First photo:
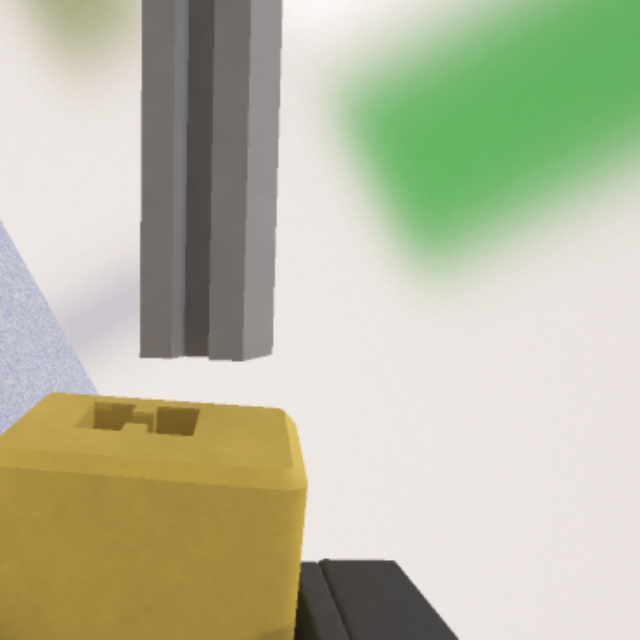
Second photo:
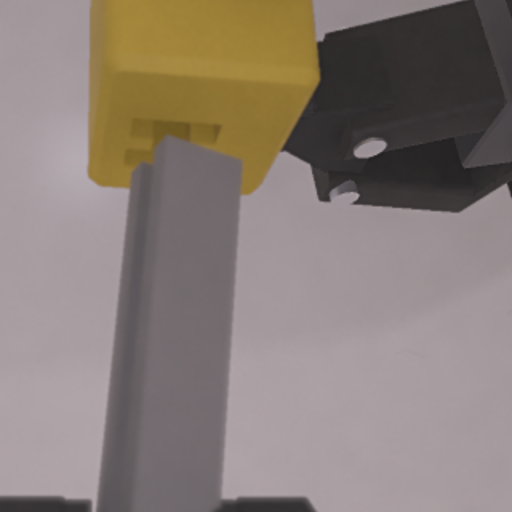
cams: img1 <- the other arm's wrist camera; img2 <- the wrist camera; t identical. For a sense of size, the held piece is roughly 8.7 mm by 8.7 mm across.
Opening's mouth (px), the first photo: (140, 417)
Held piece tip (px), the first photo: (208, 356)
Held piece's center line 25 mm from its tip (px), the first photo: (213, 43)
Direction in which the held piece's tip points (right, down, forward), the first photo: [0.00, 0.99, 0.14]
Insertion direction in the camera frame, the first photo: [-0.04, 0.97, 0.24]
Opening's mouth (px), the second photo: (170, 146)
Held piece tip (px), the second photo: (185, 166)
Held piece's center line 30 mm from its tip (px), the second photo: (161, 446)
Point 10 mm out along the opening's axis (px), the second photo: (171, 225)
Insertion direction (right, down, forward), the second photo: [0.00, -0.96, 0.29]
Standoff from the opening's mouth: 6 mm
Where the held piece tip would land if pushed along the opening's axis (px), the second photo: (184, 118)
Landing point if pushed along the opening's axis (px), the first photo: (203, 423)

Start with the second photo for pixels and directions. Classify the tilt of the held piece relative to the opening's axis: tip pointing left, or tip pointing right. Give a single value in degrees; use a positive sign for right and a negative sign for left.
5.7

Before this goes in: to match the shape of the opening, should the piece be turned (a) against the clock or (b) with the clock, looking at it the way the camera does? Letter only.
a

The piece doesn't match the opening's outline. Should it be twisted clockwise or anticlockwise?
anticlockwise

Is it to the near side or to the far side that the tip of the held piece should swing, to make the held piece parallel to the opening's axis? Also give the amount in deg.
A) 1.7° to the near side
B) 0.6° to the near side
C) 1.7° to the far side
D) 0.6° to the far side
C

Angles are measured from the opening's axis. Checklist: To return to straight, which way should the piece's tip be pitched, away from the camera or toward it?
The tip should be pitched 1.7° away from the camera.

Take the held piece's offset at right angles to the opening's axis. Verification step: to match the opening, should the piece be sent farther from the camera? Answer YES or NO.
YES

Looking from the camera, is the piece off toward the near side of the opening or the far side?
Near side
